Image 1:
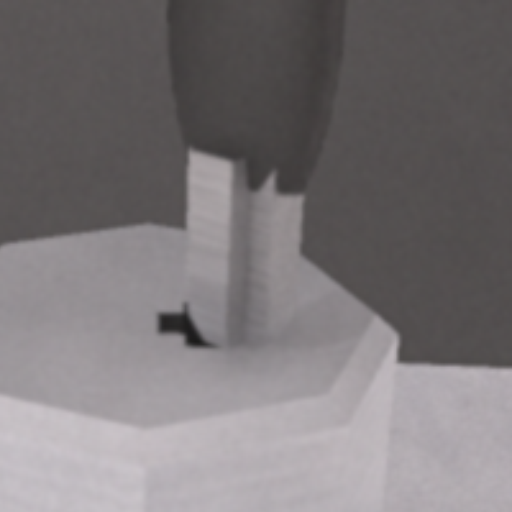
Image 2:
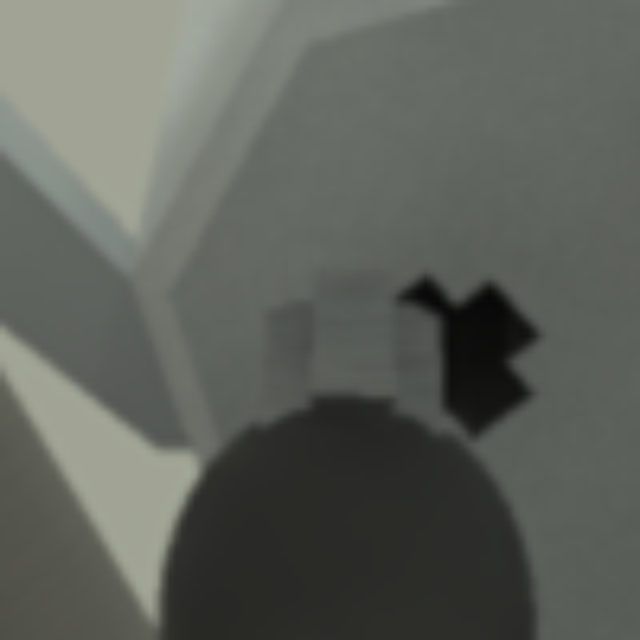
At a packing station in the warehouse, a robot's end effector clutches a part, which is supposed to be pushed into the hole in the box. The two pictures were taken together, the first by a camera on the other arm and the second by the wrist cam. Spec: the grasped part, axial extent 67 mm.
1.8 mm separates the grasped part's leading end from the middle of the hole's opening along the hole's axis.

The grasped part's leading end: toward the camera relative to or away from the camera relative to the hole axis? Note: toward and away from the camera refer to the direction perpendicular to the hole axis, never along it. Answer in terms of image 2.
Toward
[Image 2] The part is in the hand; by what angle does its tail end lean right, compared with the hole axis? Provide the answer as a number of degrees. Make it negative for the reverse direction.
1
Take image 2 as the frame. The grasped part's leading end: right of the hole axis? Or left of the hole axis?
Left
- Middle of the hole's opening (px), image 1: (208, 324)
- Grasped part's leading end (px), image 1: (238, 334)
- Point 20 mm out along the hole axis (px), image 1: (215, 121)
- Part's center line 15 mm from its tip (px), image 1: (245, 177)
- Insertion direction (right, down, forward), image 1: [0.00, 0.93, 0.37]
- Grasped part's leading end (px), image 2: (351, 324)
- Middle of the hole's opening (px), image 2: (450, 357)
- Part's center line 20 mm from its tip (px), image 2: (348, 498)
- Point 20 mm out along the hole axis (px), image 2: (455, 527)
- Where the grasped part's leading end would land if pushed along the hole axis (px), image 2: (352, 311)
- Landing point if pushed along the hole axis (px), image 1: (237, 352)
